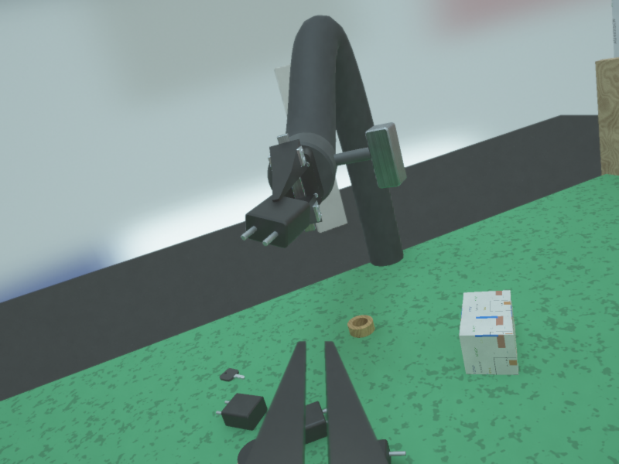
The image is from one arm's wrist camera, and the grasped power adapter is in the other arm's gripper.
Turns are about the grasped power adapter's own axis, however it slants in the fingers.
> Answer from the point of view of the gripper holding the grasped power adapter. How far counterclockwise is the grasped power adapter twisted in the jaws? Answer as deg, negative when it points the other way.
+19
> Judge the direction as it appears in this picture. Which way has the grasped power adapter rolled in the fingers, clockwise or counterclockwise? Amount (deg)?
Clockwise, 19 degrees
